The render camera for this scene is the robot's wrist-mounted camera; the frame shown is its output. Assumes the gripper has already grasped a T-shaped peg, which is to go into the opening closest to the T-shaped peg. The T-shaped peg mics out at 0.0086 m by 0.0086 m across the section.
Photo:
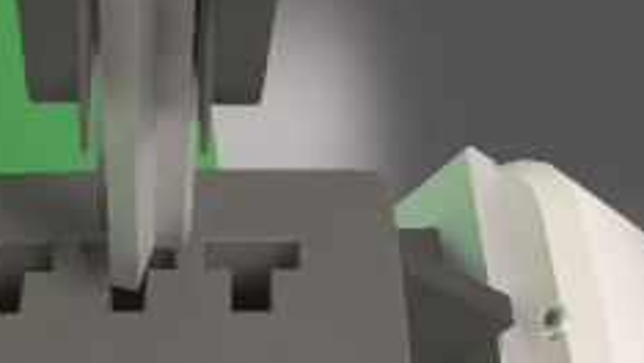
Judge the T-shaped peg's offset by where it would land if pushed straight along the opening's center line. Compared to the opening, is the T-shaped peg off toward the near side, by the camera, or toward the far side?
Toward the near side, 1.0 mm.

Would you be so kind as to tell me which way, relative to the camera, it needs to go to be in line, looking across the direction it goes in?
Away from the camera

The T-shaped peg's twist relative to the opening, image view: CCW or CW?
CW

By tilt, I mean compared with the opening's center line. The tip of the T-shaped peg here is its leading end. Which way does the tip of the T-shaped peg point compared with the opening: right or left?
Left

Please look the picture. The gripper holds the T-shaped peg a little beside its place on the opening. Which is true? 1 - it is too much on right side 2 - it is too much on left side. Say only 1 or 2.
1

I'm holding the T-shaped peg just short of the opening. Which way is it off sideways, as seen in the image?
Right.

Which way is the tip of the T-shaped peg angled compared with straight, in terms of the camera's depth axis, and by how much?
Away from the camera, 10°
